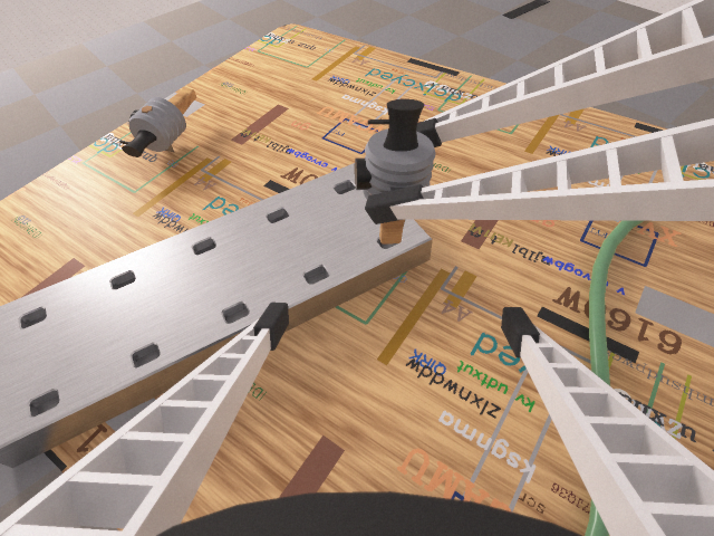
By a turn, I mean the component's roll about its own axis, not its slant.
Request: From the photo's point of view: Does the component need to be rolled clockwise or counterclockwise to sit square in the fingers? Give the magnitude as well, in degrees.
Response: 18° clockwise
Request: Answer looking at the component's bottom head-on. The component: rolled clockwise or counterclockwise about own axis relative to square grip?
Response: Clockwise
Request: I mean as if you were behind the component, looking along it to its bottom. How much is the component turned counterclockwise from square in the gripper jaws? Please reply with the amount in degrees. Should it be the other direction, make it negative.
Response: 18
